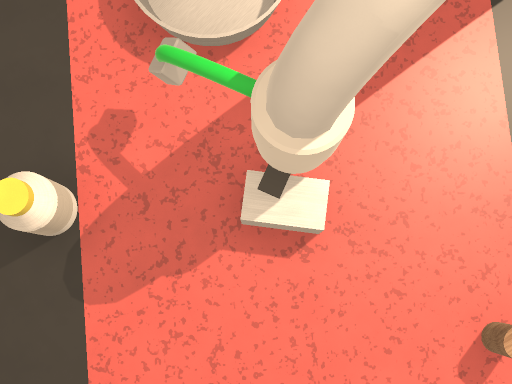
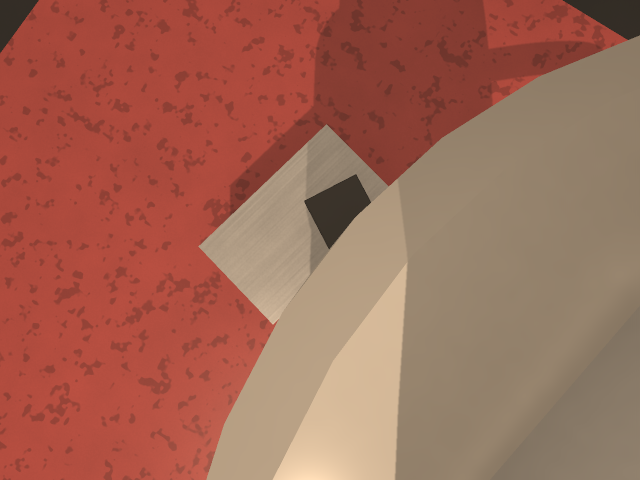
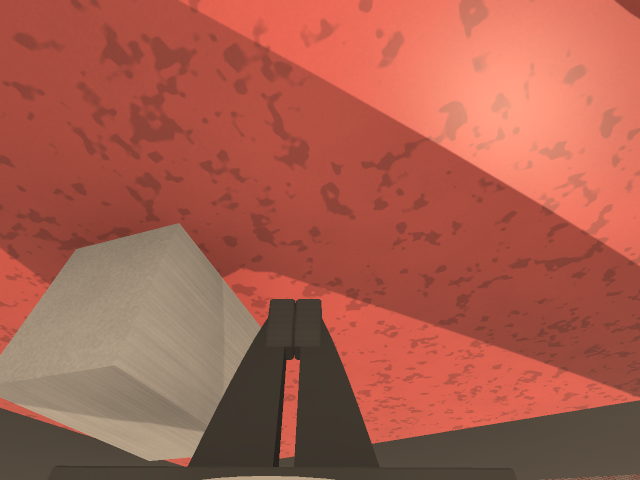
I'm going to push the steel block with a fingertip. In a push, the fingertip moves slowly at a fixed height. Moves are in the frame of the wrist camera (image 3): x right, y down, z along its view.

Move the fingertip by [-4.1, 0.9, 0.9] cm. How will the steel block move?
It slides along with almost no turn.

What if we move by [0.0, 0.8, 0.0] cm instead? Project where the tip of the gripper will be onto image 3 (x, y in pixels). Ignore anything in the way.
[296, 329]

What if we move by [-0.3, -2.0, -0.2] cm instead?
[287, 252]

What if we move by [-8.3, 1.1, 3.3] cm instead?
[120, 316]

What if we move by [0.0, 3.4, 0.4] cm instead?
[297, 395]

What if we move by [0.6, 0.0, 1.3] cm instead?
[312, 300]

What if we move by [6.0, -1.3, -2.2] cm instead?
[491, 278]
